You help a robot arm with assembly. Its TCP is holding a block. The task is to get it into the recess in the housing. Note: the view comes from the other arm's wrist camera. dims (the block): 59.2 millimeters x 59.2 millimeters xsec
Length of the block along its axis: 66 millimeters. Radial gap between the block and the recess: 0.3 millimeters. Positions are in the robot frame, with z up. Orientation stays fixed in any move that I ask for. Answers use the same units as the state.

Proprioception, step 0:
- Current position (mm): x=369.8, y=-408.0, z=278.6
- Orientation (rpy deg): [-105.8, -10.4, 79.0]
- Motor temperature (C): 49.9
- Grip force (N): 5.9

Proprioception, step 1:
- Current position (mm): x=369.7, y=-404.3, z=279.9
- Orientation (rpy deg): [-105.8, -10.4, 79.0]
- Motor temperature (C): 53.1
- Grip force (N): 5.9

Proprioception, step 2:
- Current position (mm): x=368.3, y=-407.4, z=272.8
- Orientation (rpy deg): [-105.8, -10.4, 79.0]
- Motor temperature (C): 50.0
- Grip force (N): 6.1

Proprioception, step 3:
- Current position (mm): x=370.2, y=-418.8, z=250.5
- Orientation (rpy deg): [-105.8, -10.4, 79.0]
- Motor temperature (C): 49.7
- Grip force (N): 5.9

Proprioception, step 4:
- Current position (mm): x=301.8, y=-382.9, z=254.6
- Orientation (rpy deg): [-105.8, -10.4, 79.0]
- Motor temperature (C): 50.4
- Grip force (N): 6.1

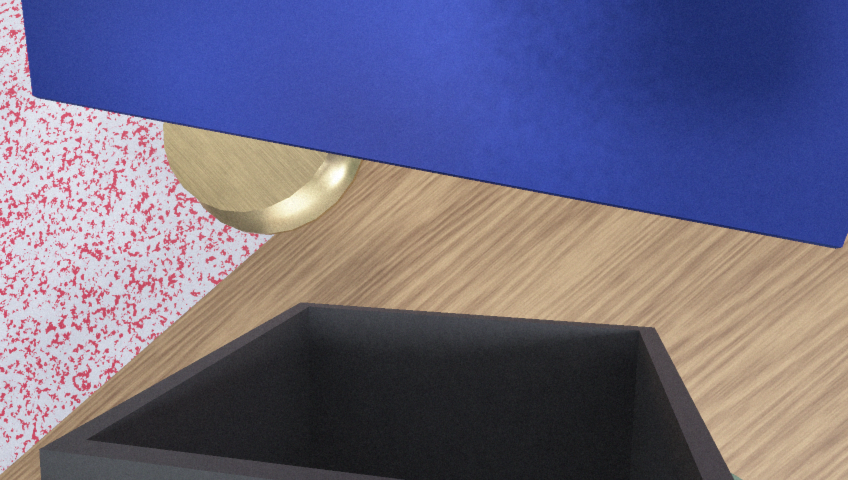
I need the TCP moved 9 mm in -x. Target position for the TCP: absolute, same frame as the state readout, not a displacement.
x=292.8, y=-382.9, z=254.6
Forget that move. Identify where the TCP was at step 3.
x=370.2, y=-418.8, z=250.5
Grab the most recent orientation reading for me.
[-105.8, -10.4, 79.0]
